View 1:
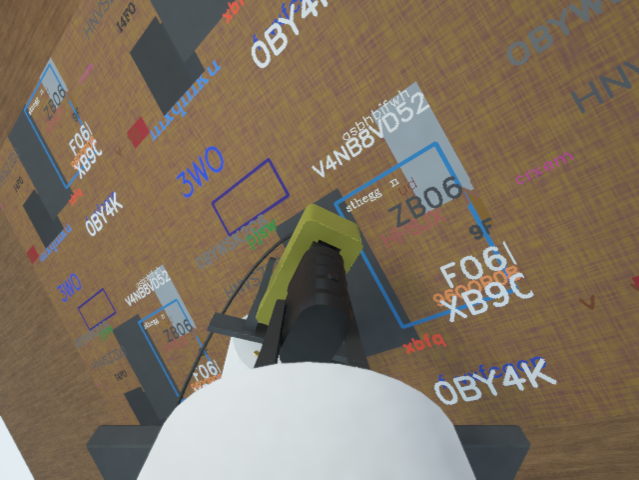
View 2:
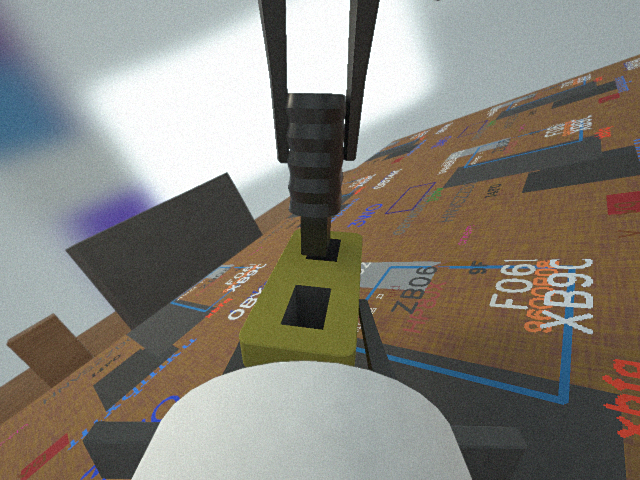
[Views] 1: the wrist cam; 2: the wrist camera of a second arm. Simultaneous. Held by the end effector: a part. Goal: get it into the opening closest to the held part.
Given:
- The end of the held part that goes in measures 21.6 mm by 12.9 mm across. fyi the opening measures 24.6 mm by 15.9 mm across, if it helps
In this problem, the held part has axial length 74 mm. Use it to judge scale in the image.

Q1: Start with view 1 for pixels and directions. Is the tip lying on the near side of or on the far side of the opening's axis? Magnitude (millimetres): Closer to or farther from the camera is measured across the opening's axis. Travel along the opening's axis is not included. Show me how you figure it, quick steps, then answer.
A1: View 1: tip at x=315, y=257, opening at x=321, y=259
View 2: tip at x=316, y=247, opening at x=324, y=248
Let g be the gap along the axis, d the offset away from view 1's camera, and s the offset to the right in view 1
s ≈ -4.1 mm
In view 1 it looks -1.1 mm out along the axis: 0.51 g + 0.86 d + 0.02 s = -1.1
In view 2 it looks 0.7 mm out along the axis: 0.87 g - 0.47 d + 0.14 s = 0.7
Solving: g = 0.6 mm, d = -1.6 mm
Final answer: near side, 1.6 mm

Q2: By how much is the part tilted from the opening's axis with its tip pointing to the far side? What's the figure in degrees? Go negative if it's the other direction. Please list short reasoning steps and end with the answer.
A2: If it were straight, the part would be seen about 31° from end-on
It's seen about 28° from end-on
Its rear end leans 31 - 28 = 3° to the near side, so its tip points to the far side
Final answer: 3

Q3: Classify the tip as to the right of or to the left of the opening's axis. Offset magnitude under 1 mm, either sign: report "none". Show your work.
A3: Tip at x=315, y=257, opening at x=321, y=259
Gap along the axis ≈ 0.6 mm
Pushed straight in, it lands at x=315, y=257
Its miss has a component of 6.2 px left
Scale that way ≈ 1.54 px/mm
Offset = 6.2 / 1.54 = 4.0 mm
Final answer: left

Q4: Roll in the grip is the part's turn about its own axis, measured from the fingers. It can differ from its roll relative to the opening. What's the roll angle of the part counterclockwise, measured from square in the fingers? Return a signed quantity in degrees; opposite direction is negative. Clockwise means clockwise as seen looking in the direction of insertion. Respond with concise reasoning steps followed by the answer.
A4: Across its tip, its midline runs from x=306, y=254 to x=324, y=261
Square in the fingers, that would run from x=305, y=257 to x=324, y=257
So it's rolled about 24° clockwise
Final answer: -24
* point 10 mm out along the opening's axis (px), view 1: x=321, y=267
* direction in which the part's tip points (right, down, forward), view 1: [0.00, -0.42, 0.91]
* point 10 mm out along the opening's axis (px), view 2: x=324, y=231
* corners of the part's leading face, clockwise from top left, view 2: x=308, y=238, x=329, y=240, x=325, y=257, x=301, y=255
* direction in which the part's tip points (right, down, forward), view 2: [-0.02, 0.91, 0.42]
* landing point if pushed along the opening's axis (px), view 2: x=316, y=248
